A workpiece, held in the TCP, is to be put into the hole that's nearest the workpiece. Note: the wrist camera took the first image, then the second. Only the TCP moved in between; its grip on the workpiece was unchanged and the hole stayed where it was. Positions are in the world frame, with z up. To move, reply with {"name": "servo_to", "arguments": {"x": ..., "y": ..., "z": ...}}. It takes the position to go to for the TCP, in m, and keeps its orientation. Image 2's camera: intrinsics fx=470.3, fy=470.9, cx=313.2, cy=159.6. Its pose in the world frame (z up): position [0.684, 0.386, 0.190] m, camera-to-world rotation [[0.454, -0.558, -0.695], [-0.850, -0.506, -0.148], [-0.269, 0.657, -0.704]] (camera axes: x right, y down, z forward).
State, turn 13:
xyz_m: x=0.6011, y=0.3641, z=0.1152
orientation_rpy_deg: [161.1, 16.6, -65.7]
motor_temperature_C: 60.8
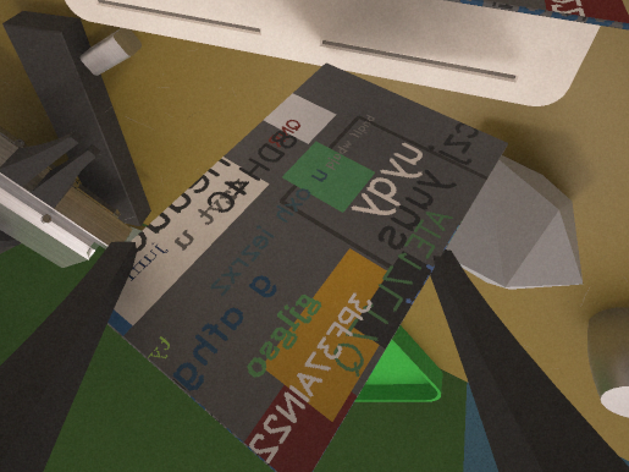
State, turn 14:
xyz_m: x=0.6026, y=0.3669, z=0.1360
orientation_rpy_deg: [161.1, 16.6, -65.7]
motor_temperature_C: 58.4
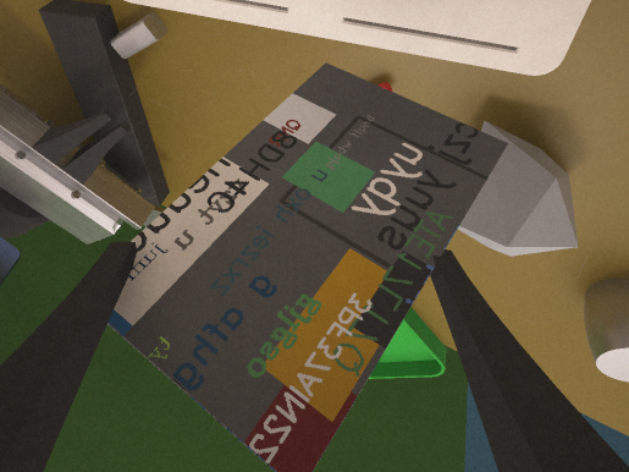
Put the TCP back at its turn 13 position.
{"name": "servo_to", "arguments": {"x": 0.6011, "y": 0.3641, "z": 0.1152}}

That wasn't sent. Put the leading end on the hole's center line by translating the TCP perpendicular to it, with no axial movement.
{"name": "servo_to", "arguments": {"x": 0.6048, "y": 0.3670, "z": 0.1360}}

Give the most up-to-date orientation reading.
[161.1, 16.6, -65.7]

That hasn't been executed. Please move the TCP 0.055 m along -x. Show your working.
Now at x=0.6026, y=0.3669, z=0.1360
Move by x=-0.0550, y=0.0000, z=0.0000
x: 0.6026 - 0.0550 = 0.5476
y: 0.3669 + 0.0000 = 0.3669
z: 0.1360 + 0.0000 = 0.1360
So: {"name": "servo_to", "arguments": {"x": 0.5476, "y": 0.3669, "z": 0.1360}}
